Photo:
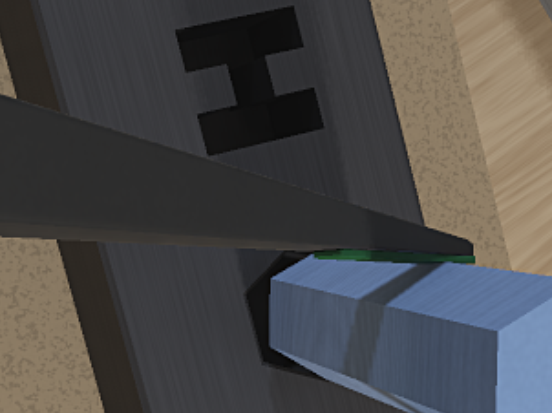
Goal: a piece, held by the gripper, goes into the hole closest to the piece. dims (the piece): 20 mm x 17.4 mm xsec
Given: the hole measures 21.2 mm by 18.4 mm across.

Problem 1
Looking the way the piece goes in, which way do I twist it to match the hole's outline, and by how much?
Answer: Counterclockwise, 15.0°
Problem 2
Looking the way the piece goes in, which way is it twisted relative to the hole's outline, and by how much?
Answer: Clockwise, 15.0°
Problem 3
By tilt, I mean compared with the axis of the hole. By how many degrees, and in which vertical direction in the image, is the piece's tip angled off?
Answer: 3.8° up
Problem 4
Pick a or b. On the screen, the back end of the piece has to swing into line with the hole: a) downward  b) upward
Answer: b
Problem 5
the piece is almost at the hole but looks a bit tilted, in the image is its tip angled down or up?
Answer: its tip is angled up.
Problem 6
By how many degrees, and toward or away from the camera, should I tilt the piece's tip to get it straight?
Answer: 2.9 degrees, toward the camera.
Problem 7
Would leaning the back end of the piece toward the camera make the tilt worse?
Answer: Yes
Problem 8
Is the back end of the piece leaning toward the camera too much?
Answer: Yes
